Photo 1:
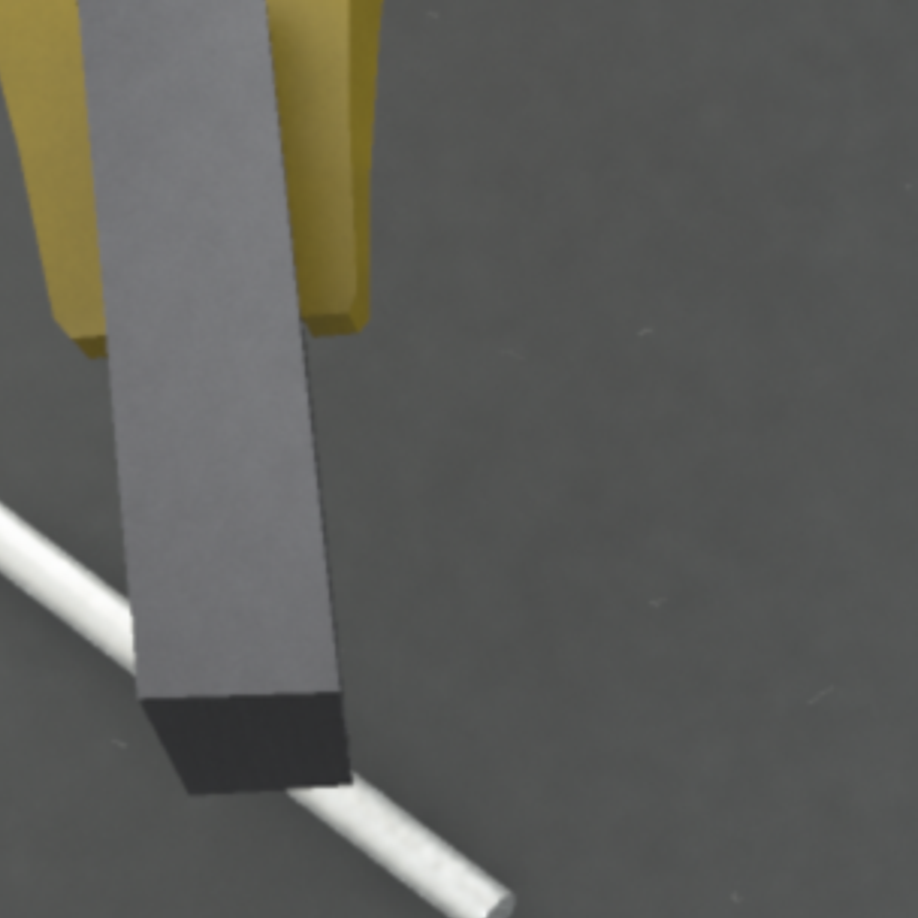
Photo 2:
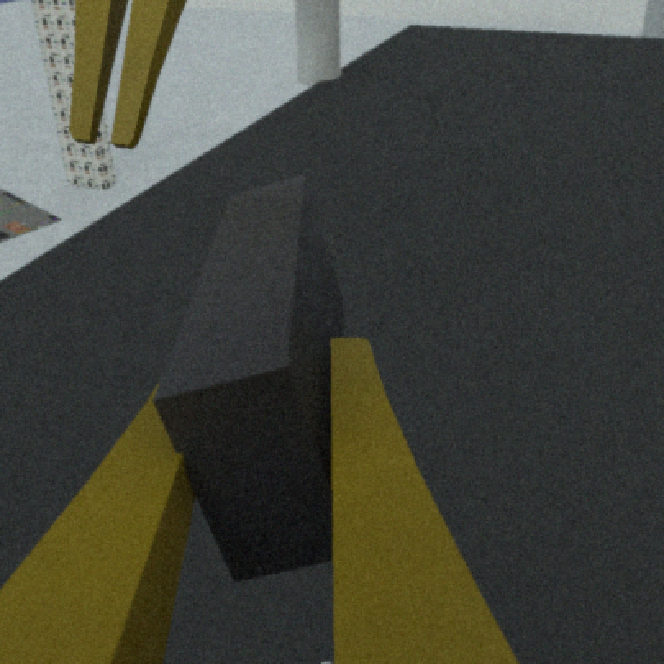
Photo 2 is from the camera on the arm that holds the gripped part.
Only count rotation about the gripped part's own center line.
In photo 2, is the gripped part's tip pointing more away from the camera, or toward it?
away
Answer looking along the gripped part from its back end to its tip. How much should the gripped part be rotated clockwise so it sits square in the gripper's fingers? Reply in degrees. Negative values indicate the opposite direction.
14
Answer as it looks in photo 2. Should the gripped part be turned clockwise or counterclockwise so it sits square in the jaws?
clockwise
